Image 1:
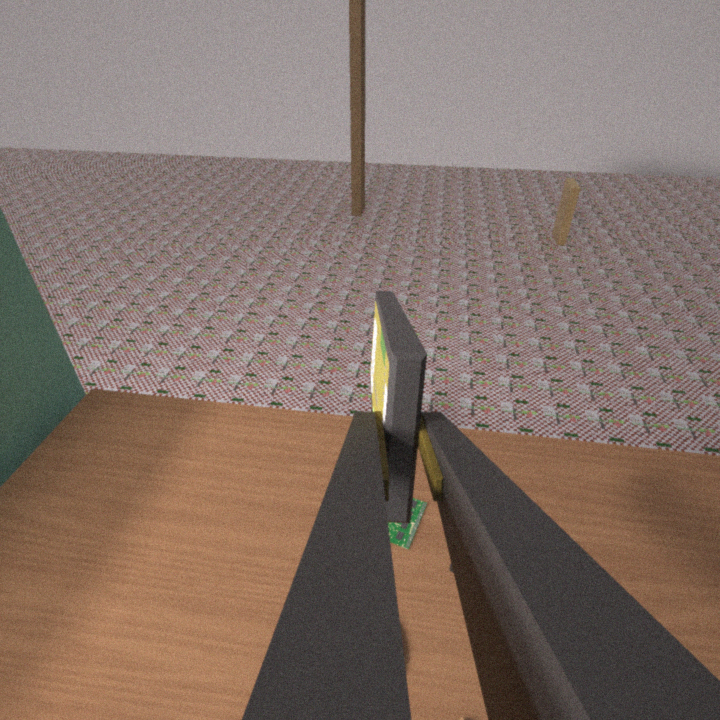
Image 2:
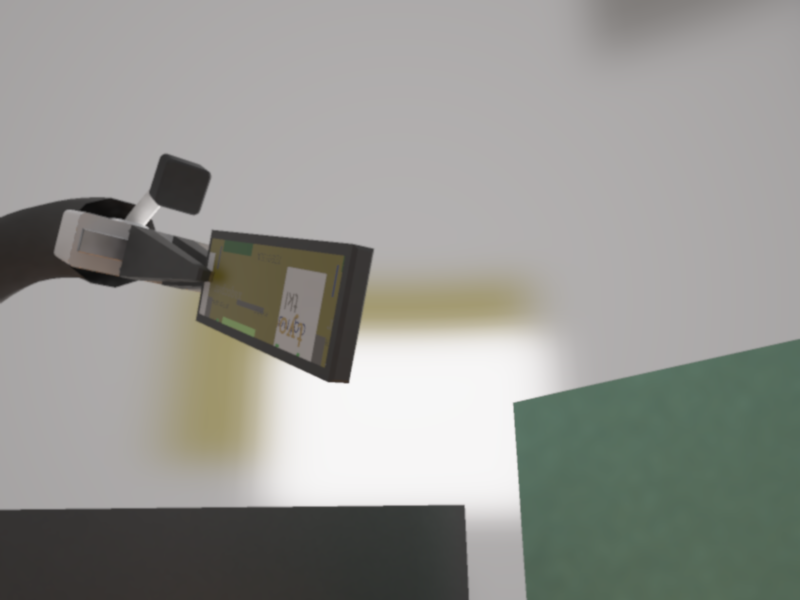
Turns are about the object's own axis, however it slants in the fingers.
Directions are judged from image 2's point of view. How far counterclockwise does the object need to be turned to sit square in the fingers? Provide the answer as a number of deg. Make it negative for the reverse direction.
-4
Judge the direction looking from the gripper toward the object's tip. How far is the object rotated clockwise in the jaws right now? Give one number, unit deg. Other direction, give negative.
4
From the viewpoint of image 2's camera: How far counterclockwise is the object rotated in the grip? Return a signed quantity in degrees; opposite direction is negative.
4
